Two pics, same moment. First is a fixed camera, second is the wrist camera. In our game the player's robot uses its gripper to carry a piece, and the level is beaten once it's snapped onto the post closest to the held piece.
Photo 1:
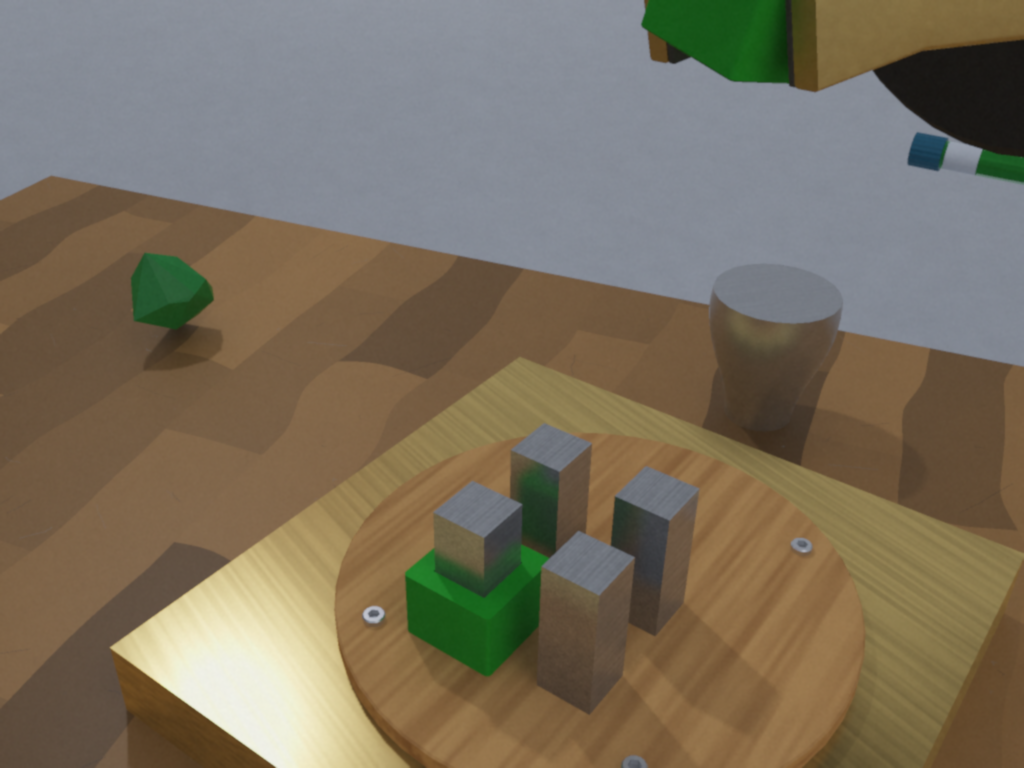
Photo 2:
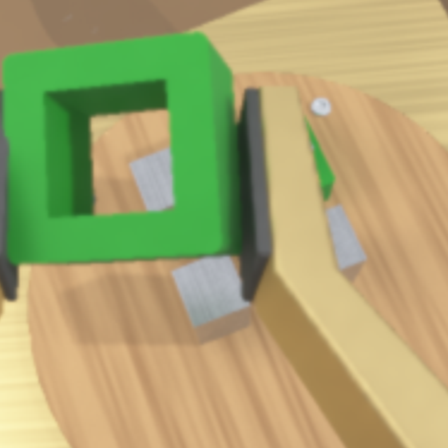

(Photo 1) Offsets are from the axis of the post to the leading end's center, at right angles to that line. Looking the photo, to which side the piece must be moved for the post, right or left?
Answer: Left
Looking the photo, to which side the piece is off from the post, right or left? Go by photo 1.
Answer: Right
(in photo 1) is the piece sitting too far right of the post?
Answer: yes
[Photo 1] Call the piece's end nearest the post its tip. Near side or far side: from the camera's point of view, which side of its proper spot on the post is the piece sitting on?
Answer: Near side
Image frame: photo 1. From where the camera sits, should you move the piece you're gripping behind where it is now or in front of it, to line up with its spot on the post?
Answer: Behind
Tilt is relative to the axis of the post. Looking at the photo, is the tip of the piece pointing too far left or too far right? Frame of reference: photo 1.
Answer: It's pointing too far left.
